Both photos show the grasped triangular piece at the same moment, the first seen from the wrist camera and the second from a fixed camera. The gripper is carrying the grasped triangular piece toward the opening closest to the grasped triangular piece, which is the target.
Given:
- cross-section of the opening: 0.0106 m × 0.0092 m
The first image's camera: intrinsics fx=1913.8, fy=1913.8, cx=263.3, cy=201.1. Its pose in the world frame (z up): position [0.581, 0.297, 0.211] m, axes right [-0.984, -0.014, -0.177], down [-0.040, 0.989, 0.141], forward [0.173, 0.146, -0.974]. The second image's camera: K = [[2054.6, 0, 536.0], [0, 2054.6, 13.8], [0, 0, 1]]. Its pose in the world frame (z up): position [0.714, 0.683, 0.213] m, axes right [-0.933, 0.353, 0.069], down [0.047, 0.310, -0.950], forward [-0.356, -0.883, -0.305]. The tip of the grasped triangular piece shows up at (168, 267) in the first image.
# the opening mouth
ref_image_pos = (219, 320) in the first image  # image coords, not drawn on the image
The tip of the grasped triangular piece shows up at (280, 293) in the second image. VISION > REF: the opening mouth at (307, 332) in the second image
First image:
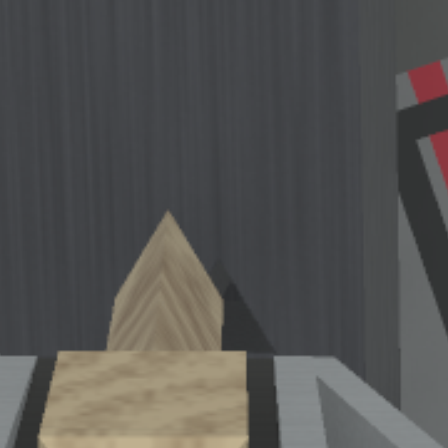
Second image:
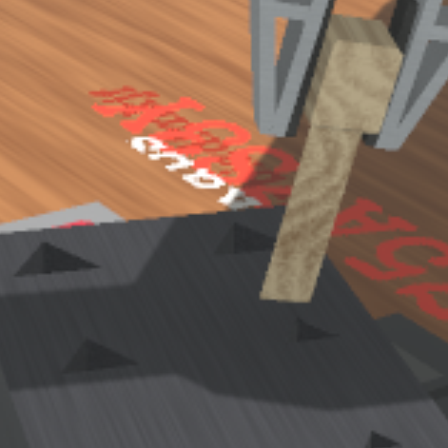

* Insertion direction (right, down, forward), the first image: [0.18, -0.14, 0.97]
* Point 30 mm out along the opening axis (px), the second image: (312, 188)
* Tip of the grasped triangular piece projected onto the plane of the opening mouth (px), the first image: (181, 257)

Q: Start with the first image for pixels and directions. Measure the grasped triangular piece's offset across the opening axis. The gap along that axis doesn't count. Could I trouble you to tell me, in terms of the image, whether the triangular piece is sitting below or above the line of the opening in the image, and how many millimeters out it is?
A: Above, 6 mm

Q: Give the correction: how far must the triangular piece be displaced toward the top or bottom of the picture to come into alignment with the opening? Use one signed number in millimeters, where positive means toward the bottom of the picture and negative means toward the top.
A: +6 mm

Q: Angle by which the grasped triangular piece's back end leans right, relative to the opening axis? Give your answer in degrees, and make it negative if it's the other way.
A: 11

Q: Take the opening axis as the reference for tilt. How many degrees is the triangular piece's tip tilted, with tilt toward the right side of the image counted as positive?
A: -11°

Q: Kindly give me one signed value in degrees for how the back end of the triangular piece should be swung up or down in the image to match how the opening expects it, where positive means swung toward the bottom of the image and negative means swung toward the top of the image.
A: -8°
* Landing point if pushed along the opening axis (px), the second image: (279, 320)
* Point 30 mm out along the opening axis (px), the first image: (147, 394)
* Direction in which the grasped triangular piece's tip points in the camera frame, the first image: [-0.02, -0.28, 0.96]
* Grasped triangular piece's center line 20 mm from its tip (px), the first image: (161, 340)

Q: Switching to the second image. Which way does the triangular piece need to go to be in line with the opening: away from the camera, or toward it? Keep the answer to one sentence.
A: It needs to go toward the camera.

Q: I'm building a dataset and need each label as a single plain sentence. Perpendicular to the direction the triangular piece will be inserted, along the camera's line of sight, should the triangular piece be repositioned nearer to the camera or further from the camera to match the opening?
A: It should be repositioned nearer to the camera.
